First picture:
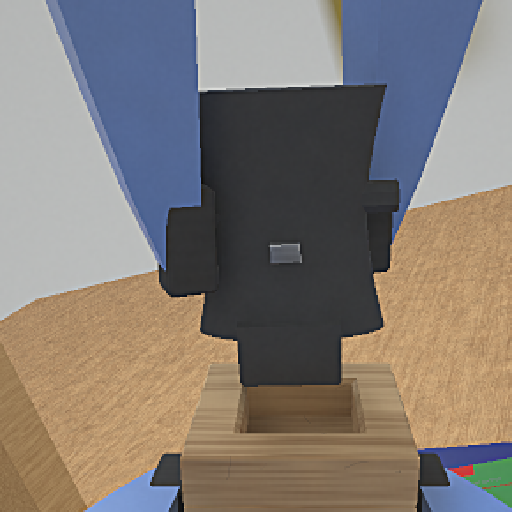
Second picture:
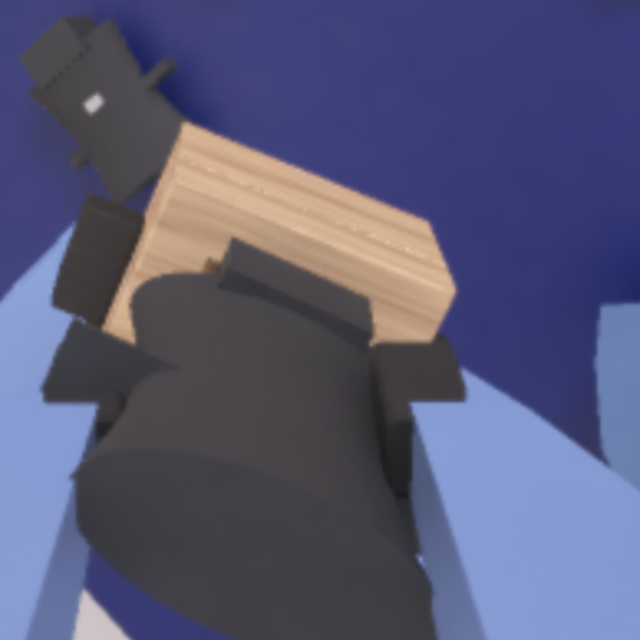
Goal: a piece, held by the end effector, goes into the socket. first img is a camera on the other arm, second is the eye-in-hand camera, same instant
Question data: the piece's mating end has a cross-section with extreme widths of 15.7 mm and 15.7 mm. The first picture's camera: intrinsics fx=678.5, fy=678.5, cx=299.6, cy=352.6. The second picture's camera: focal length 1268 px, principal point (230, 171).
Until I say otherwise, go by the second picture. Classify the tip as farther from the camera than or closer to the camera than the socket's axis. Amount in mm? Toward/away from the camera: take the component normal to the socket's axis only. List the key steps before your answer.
The second picture: tip at (269, 328), socket at (255, 366)
The first picture: tip at (293, 366), socket at (300, 403)
Let g be the gap along the axis, d the offset away from the second picture's camera, and s the offset to the right in the second picture
s ≈ 1.5 mm
In the second picture it looks -4.0 mm out along the axis: 0.43 g + 0.9 d - 0.01 s = -4.0
In the first picture it looks 6.1 mm out along the axis: 0.89 g - 0.41 d + 0.18 s = 6.1
Solving: g = 3.7 mm, d = -6.2 mm
Final answer: 6.2 mm closer

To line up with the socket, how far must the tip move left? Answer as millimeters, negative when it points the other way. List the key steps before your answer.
Tip at (269, 328), socket at (255, 366)
Gap along the axis ≈ 3.7 mm
Pushed straight in, it lands at (268, 314)
Its miss has a component of 14.1 px right
Scale that way ≈ 9.18 px/mm
Offset = 14.1 / 9.18 = 1.5 mm
Final answer: 1.5

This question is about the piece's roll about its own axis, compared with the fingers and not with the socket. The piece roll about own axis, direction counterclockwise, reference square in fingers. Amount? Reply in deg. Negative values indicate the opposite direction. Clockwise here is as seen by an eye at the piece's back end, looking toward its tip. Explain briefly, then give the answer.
Across its tip, its midline runs from (205, 299) to (333, 356)
Square in the fingers, that would run from (198, 327) to (340, 328)
So it's rolled about 25° clockwise
Final answer: -25

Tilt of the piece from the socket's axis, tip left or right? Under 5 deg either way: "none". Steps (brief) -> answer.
Tip at (269, 328)
30 mm back along its center line: (260, 471)
If it were straight, that would be at (274, 474)
The difference has a component of 13.3 px left
At about 12.08 px/mm, that's 13.3 / 12.08 = 1.1 mm
Its back end leans asin(1.1 / 30) = 2° that way, so its tip points right
Final answer: none

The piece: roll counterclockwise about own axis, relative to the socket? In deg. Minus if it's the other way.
-2

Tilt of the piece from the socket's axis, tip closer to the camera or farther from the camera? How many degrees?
1 deg farther

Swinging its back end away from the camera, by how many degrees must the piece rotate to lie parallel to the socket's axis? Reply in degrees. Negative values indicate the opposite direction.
1
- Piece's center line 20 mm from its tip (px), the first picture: (287, 247)
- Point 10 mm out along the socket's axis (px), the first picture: (300, 344)
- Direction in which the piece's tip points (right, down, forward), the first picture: [0.04, 0.92, 0.39]
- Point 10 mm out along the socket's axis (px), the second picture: (256, 408)
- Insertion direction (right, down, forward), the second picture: [0.02, -0.29, 0.96]
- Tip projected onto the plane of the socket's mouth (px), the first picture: (293, 386)

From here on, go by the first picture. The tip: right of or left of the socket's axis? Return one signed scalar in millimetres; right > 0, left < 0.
-1.1

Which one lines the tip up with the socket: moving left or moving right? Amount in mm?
1.1 mm right
